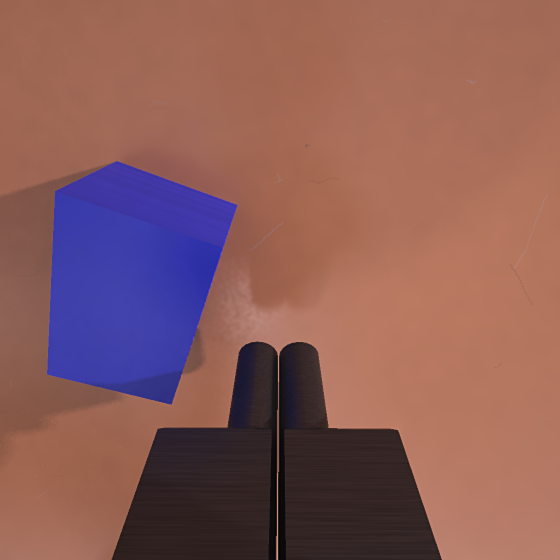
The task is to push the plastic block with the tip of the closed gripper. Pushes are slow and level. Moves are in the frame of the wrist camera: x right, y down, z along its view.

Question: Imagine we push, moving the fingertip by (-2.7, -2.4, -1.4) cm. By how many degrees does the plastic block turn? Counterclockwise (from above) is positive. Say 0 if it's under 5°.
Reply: 21
